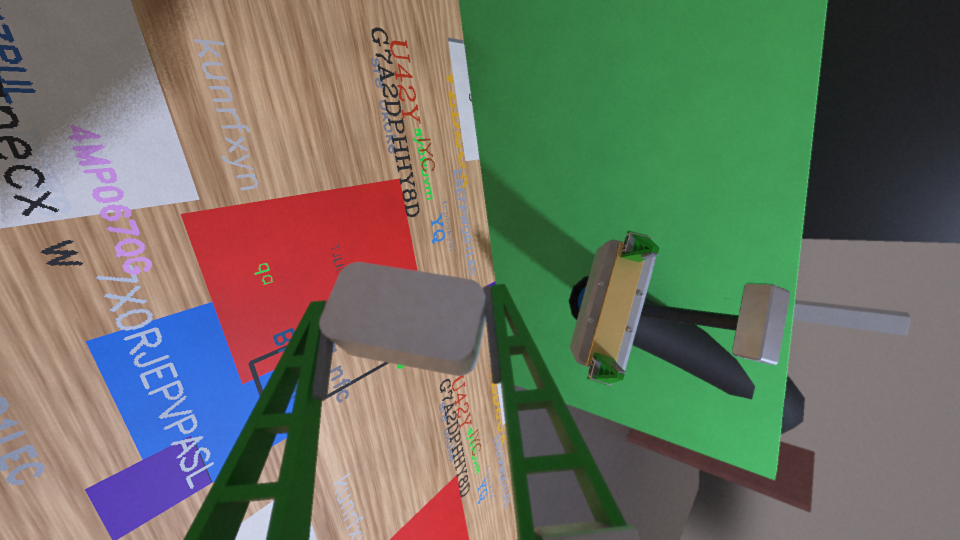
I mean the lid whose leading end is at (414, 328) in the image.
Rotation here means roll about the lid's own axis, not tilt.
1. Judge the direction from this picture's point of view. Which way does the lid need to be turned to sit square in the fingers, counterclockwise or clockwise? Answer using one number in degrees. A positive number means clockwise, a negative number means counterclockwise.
-16

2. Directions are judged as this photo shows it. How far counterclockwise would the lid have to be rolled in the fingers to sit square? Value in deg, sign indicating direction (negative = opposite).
16

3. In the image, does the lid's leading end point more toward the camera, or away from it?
Away

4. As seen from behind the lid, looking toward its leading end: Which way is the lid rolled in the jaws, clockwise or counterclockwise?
Clockwise
